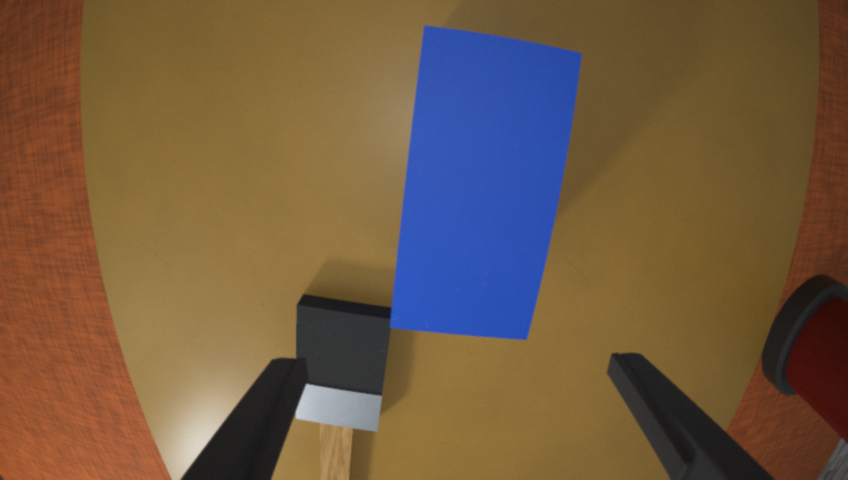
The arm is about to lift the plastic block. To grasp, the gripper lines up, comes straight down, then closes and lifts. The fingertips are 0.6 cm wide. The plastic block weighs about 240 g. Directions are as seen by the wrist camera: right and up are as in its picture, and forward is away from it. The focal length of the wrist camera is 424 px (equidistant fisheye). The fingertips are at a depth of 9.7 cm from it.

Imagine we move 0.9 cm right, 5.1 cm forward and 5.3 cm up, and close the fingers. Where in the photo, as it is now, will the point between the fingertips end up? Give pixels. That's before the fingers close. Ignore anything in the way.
(475, 179)

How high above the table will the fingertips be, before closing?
3.6 cm

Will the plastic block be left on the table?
No.

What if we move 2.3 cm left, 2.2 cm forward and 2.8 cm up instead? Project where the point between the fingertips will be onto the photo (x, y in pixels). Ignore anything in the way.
(374, 250)

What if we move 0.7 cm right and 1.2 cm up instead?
(494, 321)
